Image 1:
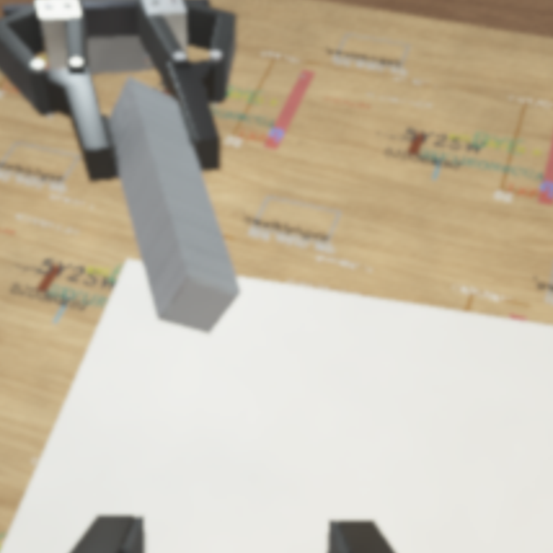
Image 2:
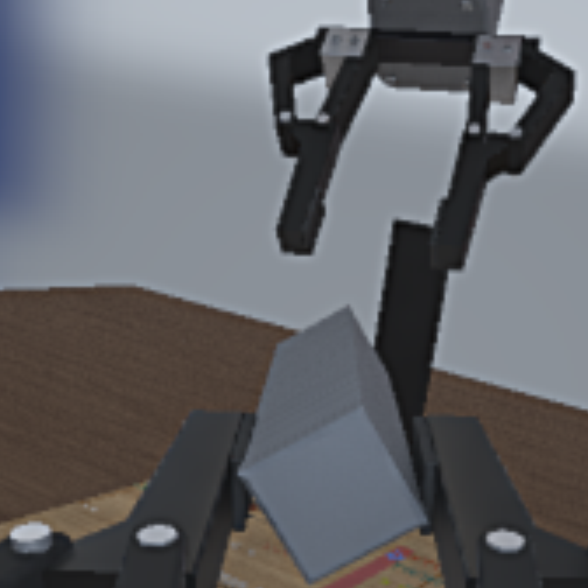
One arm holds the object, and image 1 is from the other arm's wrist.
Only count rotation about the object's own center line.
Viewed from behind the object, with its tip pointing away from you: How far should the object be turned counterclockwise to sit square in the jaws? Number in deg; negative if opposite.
-31
